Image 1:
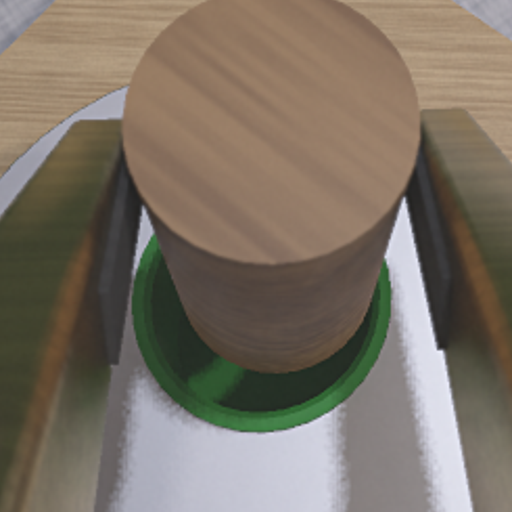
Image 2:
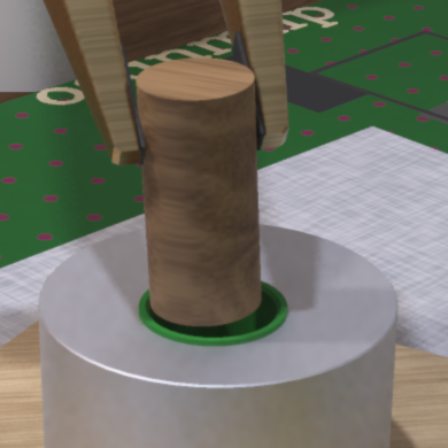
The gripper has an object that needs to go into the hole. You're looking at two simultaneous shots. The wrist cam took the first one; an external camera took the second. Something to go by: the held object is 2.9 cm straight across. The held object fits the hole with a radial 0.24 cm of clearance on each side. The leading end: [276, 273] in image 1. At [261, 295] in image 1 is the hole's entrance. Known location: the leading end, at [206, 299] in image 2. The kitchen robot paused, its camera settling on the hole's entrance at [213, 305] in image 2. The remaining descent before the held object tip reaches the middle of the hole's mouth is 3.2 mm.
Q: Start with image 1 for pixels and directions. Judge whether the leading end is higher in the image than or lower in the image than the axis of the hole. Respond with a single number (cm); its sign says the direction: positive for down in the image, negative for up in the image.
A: -0.26
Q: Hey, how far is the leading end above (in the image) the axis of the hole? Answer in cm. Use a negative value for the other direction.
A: 0.26
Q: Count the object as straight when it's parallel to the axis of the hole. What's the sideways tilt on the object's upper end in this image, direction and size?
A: Right, 3°
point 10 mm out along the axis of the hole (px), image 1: [257, 279]
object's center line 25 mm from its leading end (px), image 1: [275, 225]
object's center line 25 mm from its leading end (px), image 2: [201, 213]
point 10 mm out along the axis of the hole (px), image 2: [213, 271]
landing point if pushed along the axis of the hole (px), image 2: [206, 310]
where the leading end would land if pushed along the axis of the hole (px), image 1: [278, 278]
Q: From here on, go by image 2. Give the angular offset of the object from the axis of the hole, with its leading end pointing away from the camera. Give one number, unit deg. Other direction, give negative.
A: 1
